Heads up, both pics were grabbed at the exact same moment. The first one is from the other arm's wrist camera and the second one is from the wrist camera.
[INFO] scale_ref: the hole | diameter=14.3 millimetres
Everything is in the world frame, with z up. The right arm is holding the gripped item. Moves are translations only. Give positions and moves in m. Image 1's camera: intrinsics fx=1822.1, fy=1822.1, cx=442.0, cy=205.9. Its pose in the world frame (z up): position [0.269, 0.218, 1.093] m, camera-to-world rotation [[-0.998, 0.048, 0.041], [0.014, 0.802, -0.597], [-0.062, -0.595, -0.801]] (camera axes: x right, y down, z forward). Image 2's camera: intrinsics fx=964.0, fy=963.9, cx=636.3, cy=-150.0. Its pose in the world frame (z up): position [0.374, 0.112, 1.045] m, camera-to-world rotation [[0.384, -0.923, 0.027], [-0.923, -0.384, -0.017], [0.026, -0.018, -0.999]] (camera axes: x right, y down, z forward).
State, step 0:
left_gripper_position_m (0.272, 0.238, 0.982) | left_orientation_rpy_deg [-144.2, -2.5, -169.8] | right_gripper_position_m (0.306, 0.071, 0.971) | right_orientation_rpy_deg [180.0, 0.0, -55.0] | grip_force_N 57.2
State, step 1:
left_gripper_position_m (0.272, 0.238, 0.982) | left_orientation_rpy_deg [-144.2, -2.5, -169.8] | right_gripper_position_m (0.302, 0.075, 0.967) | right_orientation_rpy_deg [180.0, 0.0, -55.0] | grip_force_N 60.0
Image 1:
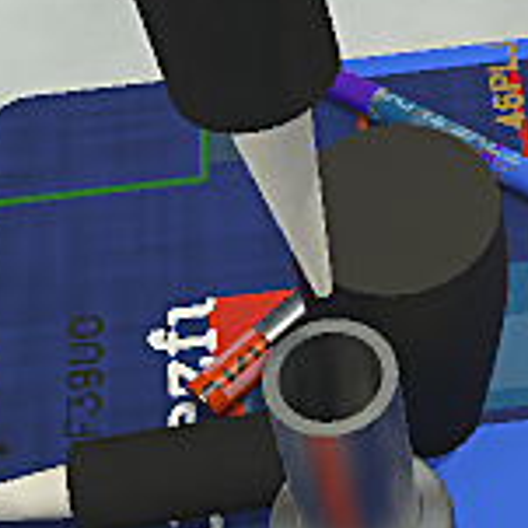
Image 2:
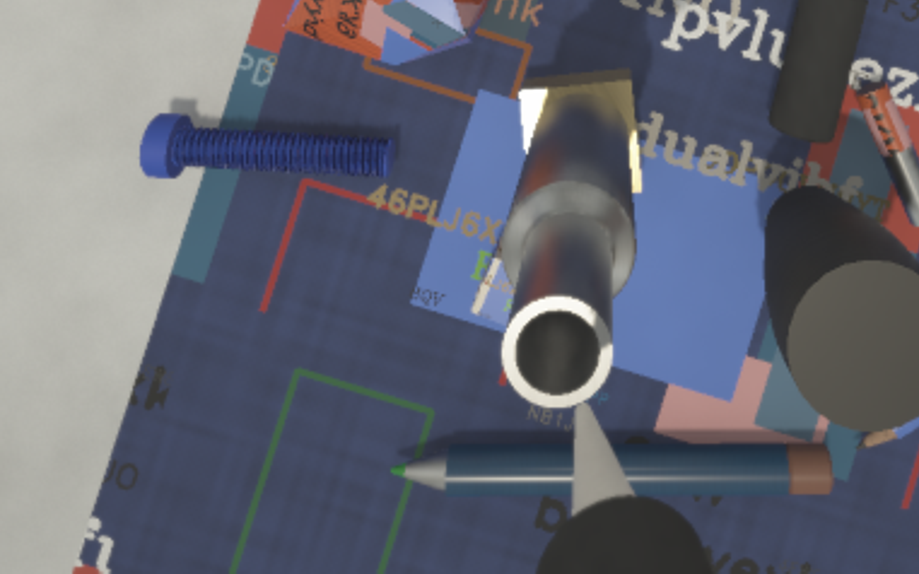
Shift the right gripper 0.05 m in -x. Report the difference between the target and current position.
(-0.050, 0.000, 0.000)
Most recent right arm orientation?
[180.0, 0.0, -55.0]
